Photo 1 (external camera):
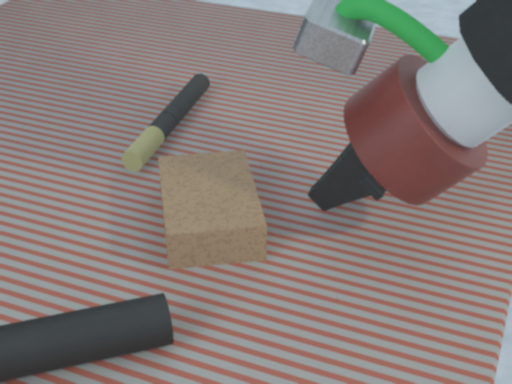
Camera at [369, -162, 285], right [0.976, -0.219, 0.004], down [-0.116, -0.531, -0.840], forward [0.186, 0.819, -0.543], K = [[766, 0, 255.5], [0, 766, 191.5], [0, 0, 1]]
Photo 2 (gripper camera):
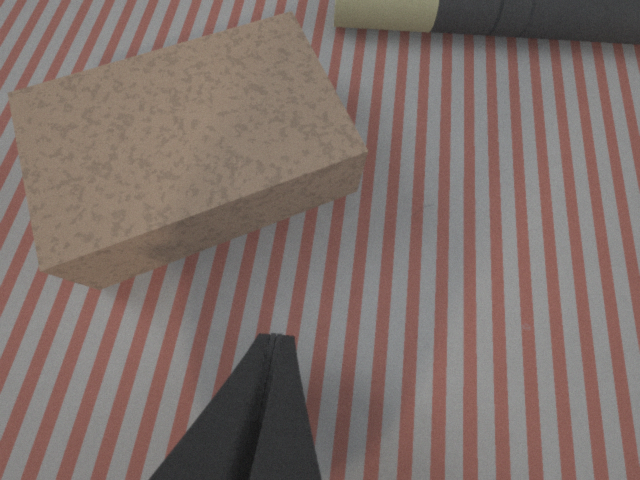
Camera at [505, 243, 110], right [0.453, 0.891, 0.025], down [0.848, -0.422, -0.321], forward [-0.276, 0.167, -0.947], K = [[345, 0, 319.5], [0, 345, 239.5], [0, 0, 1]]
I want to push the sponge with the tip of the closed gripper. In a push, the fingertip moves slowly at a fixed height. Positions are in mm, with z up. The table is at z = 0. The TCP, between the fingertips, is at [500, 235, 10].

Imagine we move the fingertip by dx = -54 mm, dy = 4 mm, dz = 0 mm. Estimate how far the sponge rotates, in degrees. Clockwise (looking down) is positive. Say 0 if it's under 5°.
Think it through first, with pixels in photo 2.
The push goes from [276, 355] to [218, 190].
In photo 2, it goes mostly up.
The center of mass is at [198, 146]. Projected to the push's height, it's at [200, 151].
The push's line passes through the center of mass.
Pushing up, through the center of mass, slides it with almost no turn.
Answer: 0
